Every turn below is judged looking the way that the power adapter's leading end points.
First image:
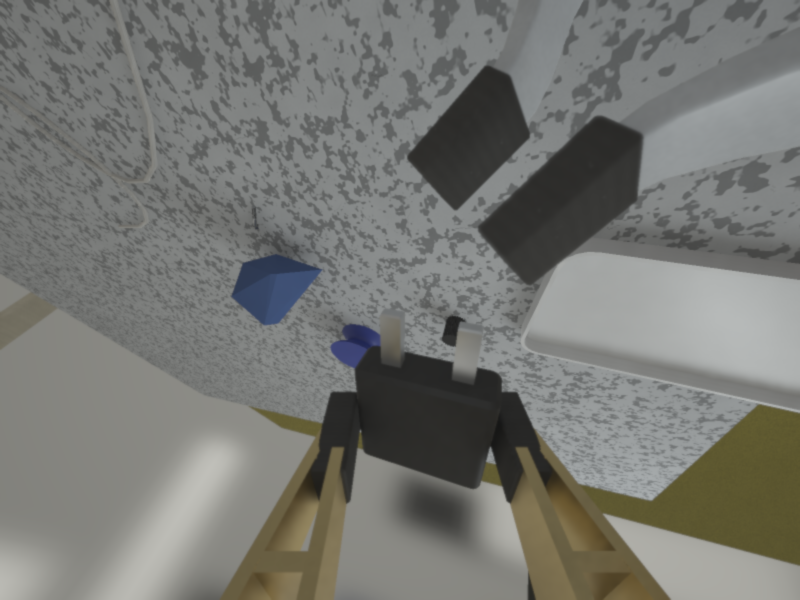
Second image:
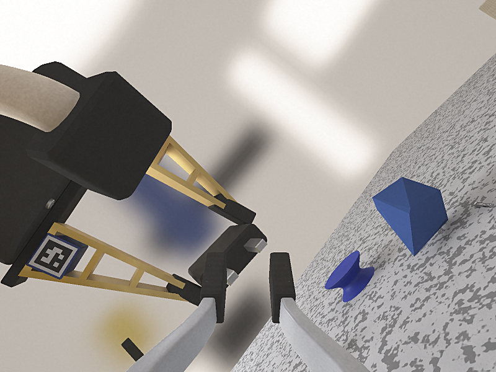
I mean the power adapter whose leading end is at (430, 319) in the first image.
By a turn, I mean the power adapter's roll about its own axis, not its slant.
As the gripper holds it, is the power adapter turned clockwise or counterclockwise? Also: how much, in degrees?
Counterclockwise, 18°

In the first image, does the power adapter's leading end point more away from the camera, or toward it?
Toward

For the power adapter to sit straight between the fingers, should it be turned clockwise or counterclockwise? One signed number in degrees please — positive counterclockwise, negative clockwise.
-18
